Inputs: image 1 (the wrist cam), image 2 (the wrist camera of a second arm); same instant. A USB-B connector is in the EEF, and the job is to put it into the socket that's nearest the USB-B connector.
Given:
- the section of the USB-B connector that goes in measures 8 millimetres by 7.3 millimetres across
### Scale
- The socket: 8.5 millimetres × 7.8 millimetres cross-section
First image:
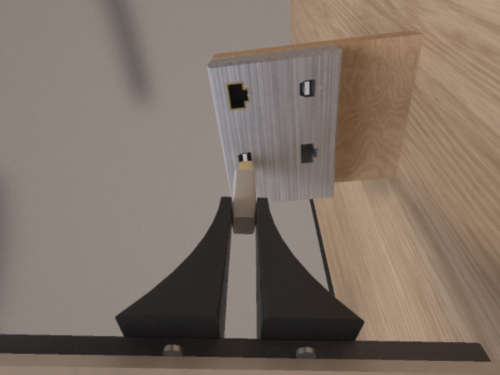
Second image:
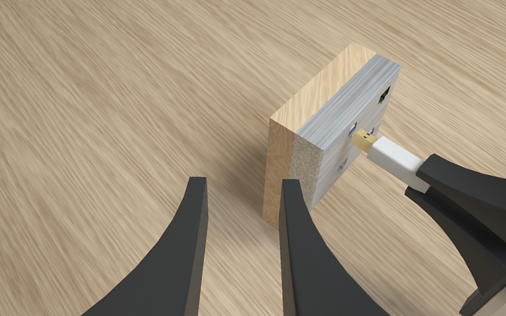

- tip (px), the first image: [245, 166]
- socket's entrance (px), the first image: [245, 159]
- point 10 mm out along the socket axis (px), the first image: [244, 167]
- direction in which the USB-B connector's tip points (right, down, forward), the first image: [0.00, -0.59, 0.80]
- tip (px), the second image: [356, 135]
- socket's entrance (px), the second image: [352, 128]
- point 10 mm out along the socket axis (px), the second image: [367, 137]
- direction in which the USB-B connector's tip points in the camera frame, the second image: [-0.73, -0.55, 0.39]
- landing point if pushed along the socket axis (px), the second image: [350, 131]
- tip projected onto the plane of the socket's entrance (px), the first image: [245, 163]
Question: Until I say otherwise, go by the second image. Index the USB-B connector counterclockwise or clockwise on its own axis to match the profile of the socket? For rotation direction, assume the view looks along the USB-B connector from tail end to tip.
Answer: counterclockwise
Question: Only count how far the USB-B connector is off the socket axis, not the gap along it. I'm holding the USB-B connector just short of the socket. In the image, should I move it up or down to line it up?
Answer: up
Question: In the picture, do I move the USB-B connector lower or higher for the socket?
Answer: Move it higher in the picture.
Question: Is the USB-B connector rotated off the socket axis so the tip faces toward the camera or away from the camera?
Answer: away
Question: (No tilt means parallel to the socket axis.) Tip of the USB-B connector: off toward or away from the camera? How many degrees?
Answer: Away, 2°
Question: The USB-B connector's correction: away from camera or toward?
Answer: Away from the camera.
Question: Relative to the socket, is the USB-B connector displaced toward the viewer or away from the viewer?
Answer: Toward the viewer
